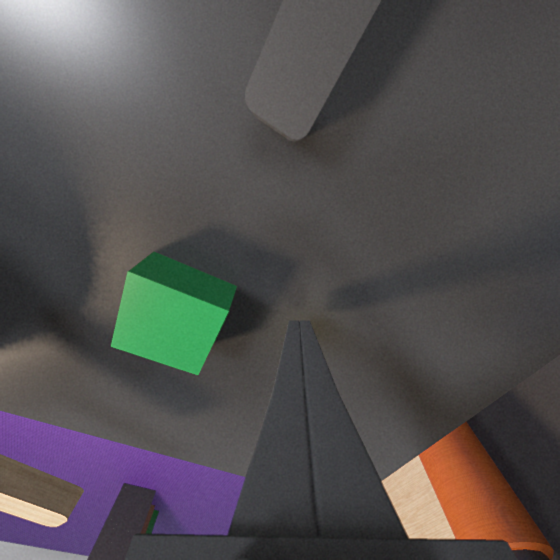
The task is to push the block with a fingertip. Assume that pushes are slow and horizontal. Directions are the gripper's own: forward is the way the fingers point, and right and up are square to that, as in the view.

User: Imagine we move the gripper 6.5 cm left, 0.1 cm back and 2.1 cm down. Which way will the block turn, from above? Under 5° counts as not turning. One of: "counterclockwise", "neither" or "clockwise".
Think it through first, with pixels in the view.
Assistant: The push goes from (298, 328) to (186, 355).
In the view, it goes mostly left.
The center of mass is at (176, 315).
The push's line passes below the center of mass.
Pushing left, below the center of mass, turns it clockwise.
Answer: clockwise
